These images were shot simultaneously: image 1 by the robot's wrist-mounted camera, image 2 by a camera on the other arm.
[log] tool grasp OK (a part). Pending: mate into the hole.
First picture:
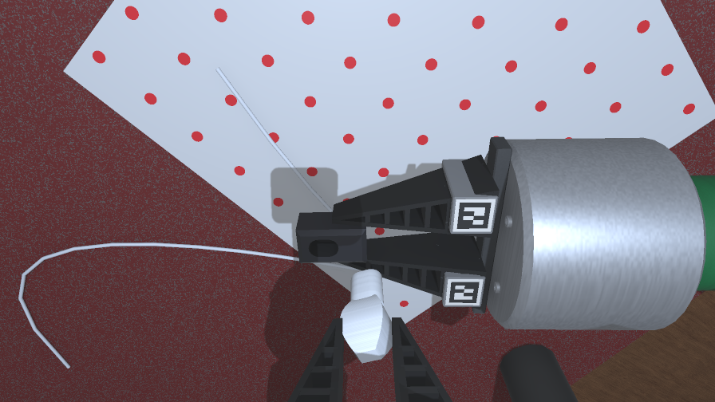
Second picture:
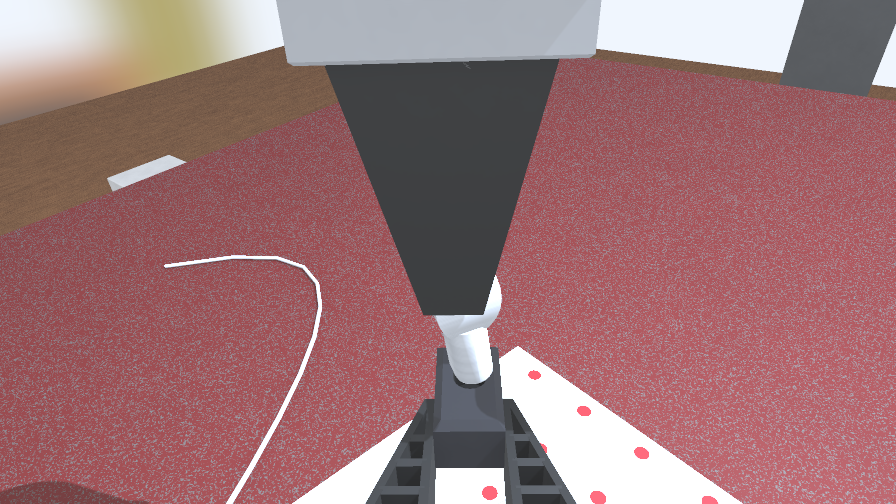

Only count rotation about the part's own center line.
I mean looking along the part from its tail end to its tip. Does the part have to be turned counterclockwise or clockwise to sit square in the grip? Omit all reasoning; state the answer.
clockwise
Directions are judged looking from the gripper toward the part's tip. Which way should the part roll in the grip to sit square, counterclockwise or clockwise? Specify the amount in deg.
clockwise, 19 degrees
